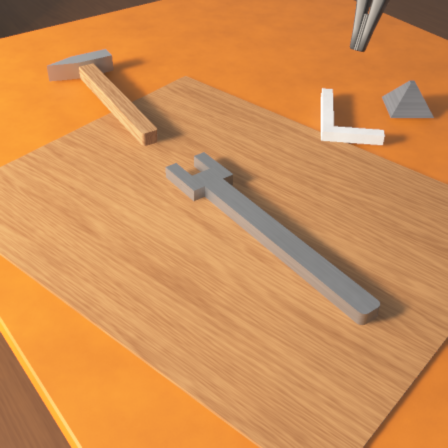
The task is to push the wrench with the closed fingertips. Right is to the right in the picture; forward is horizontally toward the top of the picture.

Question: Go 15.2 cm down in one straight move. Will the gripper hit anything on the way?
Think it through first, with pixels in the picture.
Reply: Path of the gripper's tip: (356, 50) to (336, 184)
Height above the table: 17.6 cm to 2.3 cm
Nothing is in the way.
Answer: No.
